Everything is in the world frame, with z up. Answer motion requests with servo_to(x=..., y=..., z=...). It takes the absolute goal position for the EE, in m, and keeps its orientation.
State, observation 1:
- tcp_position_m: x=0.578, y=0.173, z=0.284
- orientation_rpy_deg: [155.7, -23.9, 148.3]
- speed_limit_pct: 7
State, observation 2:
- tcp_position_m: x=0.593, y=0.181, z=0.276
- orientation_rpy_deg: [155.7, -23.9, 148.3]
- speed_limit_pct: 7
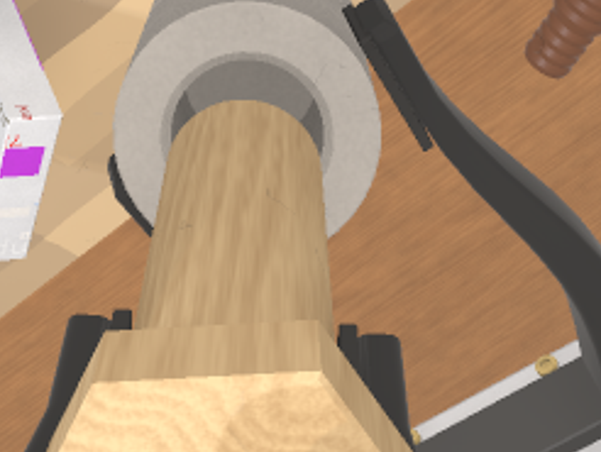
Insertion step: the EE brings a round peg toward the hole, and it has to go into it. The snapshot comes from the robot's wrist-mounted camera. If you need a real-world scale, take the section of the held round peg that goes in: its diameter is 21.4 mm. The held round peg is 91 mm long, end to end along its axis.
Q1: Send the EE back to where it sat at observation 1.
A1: servo_to(x=0.578, y=0.173, z=0.284)
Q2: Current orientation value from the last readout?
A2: [155.7, -23.9, 148.3]
